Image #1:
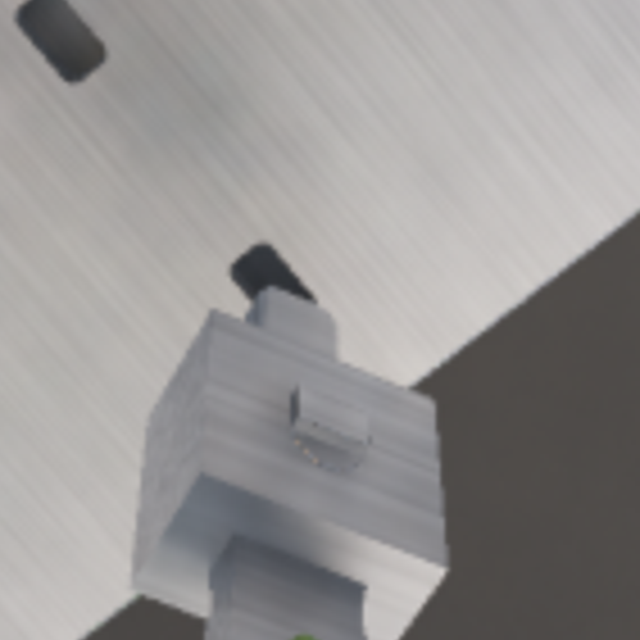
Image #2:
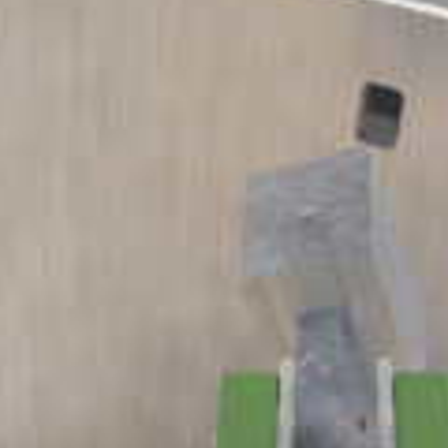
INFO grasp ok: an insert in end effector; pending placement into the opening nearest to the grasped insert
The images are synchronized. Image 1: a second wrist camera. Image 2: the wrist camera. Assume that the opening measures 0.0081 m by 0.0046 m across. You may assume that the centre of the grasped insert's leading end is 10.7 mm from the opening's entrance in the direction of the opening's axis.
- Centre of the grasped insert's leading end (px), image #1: (291, 309)
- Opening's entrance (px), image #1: (273, 288)
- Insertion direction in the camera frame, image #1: [0.00, -0.22, 0.97]
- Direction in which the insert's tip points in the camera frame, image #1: [0.02, -0.53, 0.85]
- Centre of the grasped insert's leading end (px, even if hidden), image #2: (337, 178)
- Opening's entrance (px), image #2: (379, 116)
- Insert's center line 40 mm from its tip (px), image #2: (337, 412)
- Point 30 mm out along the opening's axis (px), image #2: (302, 313)
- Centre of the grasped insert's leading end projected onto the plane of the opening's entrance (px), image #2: (363, 113)
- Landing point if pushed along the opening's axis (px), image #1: (288, 275)
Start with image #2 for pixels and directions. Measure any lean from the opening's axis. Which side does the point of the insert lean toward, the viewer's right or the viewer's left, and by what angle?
The viewer's left, 10°
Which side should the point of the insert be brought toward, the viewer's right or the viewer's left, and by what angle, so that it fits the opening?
The viewer's right, 10°
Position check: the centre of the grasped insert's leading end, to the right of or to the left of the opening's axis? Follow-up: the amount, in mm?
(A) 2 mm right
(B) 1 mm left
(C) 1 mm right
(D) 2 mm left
D
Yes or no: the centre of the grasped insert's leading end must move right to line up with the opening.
Yes
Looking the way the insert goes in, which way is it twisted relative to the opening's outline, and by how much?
Counterclockwise, 25°
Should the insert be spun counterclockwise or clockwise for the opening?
Clockwise
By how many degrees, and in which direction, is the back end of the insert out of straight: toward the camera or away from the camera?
16°, toward the camera
